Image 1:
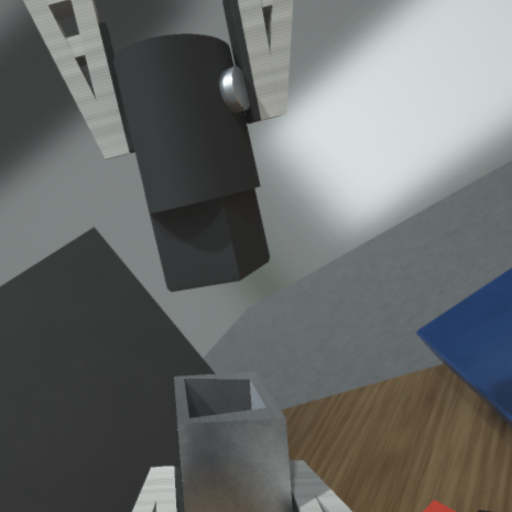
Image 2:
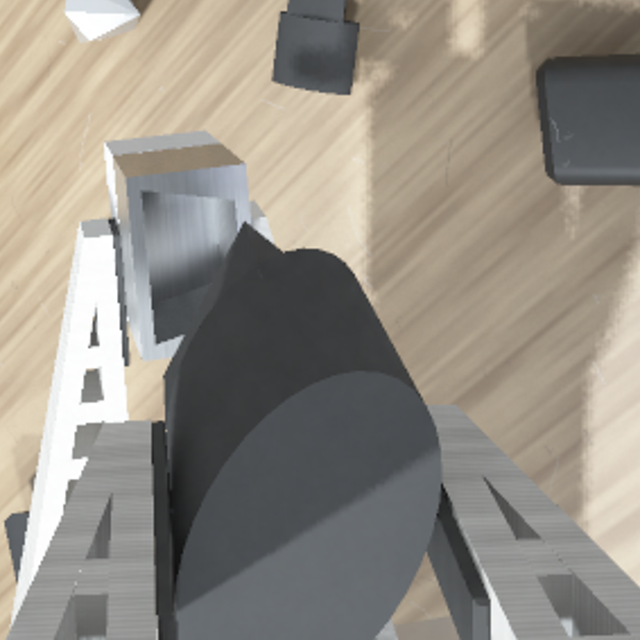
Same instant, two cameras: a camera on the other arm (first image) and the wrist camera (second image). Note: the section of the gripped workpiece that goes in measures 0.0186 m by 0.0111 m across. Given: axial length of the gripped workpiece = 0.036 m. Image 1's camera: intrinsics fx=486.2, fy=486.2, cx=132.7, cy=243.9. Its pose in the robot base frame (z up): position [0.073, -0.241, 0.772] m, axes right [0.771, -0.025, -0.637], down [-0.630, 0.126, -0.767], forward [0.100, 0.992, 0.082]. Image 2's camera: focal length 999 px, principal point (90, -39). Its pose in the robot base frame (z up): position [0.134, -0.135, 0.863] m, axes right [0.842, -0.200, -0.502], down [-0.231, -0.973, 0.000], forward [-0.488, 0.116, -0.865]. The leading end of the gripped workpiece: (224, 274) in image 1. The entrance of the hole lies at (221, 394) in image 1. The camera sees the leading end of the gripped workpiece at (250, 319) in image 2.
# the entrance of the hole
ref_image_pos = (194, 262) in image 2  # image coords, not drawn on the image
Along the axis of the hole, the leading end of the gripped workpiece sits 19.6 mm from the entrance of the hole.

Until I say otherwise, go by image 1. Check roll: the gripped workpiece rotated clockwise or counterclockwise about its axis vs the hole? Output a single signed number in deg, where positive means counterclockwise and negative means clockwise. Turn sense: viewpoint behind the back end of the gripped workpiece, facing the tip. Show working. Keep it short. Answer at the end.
Across its tip, its midline runs from (196, 278) to (255, 270)
Matched to the hole, that would run from (193, 281) to (256, 267)
So it's rolled about 31° clockwise
=> -31
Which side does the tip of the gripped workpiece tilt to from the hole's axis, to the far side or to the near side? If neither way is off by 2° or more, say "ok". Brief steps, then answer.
If it were straight, the gripped workpiece would be seen about 85° from end-on
It's seen about 80° from end-on
Its back end leans 85 - 80 = 5° to the near side, so its tip points to the far side
=> Far side
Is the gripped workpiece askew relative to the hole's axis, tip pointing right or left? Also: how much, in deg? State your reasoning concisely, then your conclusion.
Tip at (224, 274)
30 mm back along its center line: (183, 92)
If it were straight, that would be at (211, 90)
The difference has a component of 27.9 px left
At about 6.31 px/mm, that's 27.9 / 6.31 = 4.4 mm
Its back end leans asin(4.4 / 30) = 8° that way, so its tip points right
=> 8° right
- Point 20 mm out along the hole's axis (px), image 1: (212, 273)
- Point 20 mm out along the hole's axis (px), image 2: (233, 321)
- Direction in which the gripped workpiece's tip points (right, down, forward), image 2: [0.05, -0.08, 1.00]
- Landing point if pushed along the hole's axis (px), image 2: (209, 261)
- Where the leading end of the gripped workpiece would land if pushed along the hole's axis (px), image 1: (233, 393)
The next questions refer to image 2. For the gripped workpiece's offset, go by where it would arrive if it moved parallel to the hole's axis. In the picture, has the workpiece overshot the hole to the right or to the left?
It has overshot to the right.
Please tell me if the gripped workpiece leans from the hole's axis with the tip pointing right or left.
Right
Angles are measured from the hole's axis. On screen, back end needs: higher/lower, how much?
Higher, 4°
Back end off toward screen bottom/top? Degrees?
Toward screen bottom, 4°
